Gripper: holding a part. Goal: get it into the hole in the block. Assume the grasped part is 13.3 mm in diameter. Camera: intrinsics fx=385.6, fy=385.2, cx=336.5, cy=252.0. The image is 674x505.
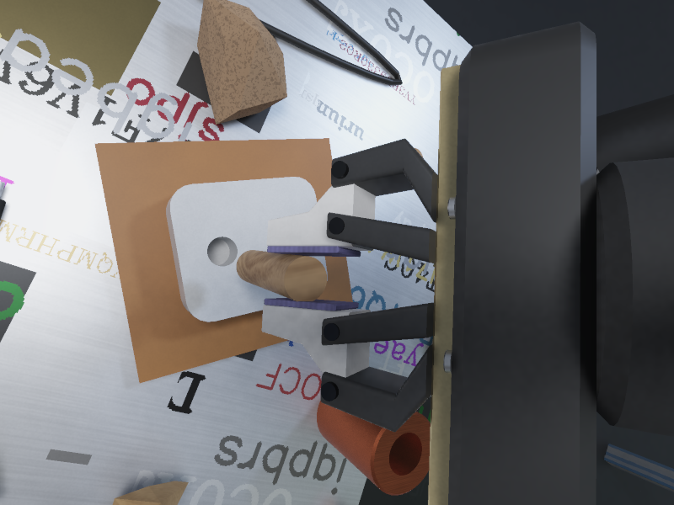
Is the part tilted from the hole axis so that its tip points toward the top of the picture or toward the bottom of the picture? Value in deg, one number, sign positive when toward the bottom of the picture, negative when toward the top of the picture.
-3
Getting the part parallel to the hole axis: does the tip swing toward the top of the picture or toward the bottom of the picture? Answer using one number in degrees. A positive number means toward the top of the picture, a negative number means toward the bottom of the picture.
-3
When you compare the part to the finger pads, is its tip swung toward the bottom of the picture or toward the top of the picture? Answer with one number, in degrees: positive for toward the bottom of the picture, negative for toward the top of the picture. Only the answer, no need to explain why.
-4
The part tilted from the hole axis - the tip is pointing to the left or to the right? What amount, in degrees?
0 deg
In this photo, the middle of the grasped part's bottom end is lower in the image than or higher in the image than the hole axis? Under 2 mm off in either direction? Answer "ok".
Lower
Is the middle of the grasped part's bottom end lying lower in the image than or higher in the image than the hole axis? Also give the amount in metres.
Lower, 0.006 m
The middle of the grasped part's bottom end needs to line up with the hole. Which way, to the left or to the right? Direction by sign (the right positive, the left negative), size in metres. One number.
-0.006
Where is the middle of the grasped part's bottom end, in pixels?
(252, 266)
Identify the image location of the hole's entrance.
(222, 251)
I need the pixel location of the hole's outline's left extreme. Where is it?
(207, 251)
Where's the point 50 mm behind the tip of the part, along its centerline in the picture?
(302, 278)
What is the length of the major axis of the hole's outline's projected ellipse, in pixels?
30 px
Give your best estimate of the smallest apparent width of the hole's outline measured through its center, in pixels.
29 px
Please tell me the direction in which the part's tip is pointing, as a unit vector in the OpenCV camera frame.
[-0.48, -0.04, 0.88]
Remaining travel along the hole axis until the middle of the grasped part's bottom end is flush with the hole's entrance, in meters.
Can't tell exactly from nearly end-on: roughly 0.014 to 0.034 m. A side view would help.
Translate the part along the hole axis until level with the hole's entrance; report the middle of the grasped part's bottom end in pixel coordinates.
(236, 264)
